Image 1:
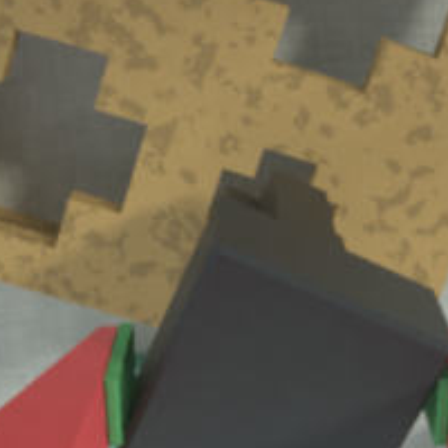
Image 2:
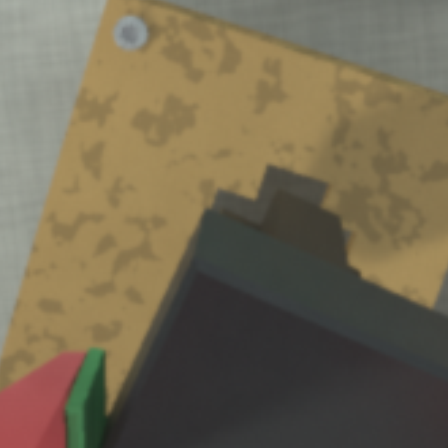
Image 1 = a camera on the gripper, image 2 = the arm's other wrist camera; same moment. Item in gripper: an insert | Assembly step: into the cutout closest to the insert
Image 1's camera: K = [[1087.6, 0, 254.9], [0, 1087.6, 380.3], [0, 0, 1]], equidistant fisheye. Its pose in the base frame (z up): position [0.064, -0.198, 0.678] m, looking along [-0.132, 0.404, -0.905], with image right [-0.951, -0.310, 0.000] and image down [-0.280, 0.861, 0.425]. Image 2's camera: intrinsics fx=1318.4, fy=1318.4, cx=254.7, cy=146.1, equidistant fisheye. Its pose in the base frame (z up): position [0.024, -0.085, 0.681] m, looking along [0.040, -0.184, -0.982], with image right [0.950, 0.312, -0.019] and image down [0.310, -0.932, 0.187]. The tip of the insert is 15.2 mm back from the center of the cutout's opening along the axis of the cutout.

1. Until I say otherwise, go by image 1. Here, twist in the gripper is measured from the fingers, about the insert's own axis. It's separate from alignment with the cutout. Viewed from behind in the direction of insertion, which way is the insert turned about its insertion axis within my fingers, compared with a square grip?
Clockwise
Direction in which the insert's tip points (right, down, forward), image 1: [0.00, -0.42, 0.91]
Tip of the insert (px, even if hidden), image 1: (273, 233)
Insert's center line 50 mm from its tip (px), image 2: (275, 379)
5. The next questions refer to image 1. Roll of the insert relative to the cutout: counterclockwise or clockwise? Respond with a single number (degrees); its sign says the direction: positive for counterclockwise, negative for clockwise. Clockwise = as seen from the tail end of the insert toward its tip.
-6.7
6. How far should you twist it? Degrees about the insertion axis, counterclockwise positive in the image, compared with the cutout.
+6.7
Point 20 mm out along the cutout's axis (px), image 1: (273, 242)
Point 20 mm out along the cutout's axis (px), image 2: (276, 274)
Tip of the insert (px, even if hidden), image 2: (276, 267)
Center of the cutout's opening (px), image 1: (272, 212)
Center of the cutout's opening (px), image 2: (276, 241)
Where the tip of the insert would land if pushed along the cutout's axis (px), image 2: (277, 242)
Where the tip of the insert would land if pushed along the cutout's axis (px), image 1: (271, 211)
